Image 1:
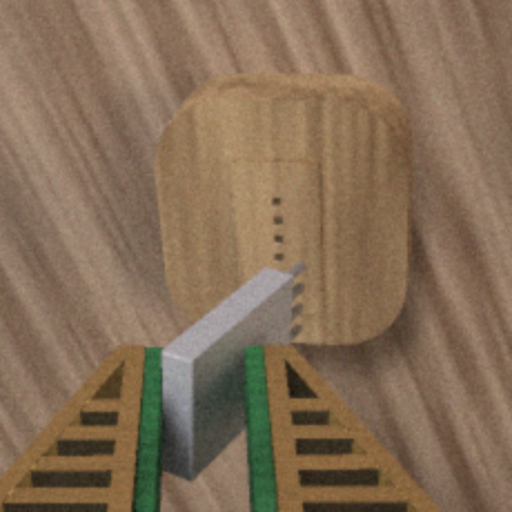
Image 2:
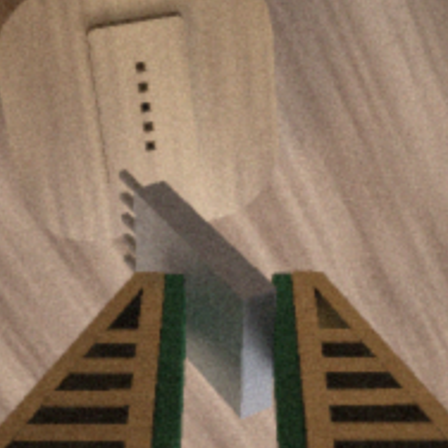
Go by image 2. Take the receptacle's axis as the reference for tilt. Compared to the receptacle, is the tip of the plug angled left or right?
Left.
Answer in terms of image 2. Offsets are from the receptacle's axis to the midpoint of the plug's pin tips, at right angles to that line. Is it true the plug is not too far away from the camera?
No
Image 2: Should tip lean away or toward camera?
away
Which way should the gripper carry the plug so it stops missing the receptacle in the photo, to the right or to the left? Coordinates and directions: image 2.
It should carry it to the right.
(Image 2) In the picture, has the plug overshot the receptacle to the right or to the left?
It has overshot to the left.
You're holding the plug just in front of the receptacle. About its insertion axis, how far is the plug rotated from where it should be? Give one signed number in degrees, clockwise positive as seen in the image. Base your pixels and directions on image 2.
+4.2°
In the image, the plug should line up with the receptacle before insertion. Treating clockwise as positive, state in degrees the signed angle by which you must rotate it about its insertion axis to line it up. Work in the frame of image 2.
-4.2°
